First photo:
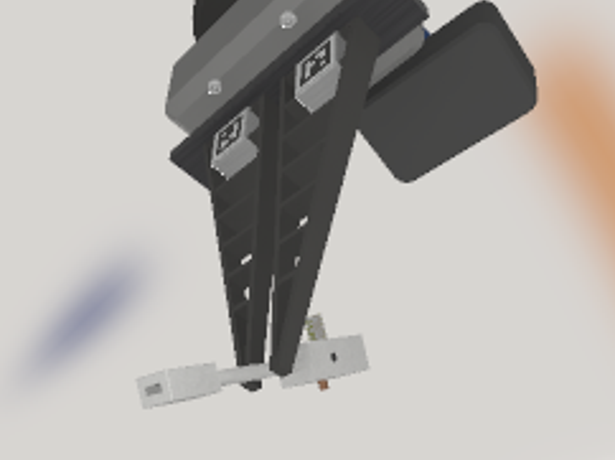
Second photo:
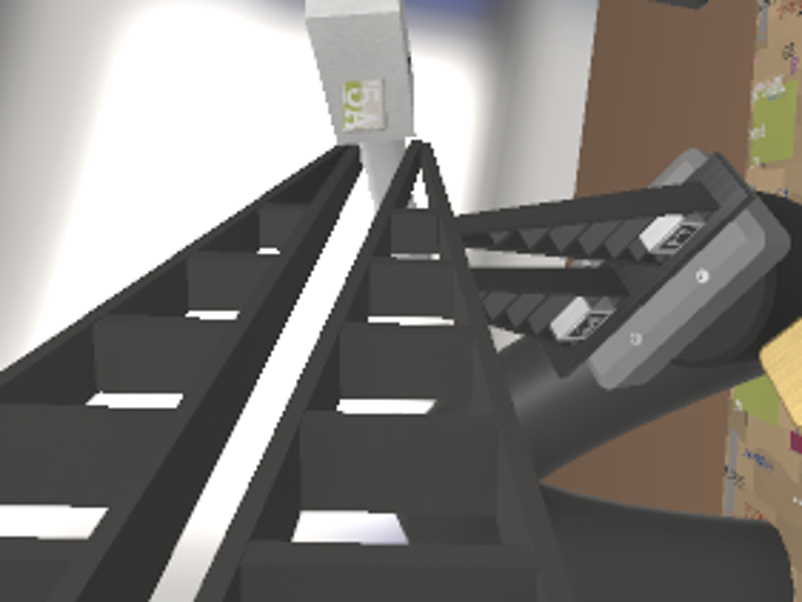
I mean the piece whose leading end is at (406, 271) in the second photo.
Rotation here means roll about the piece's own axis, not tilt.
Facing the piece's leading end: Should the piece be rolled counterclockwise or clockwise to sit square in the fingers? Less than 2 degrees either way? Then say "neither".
counterclockwise
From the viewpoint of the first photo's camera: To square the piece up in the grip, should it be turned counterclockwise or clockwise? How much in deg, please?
counterclockwise, 9 degrees
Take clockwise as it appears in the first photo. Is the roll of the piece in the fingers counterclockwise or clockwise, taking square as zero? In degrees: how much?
clockwise, 9 degrees
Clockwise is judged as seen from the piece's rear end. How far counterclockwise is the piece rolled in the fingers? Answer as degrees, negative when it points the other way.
9
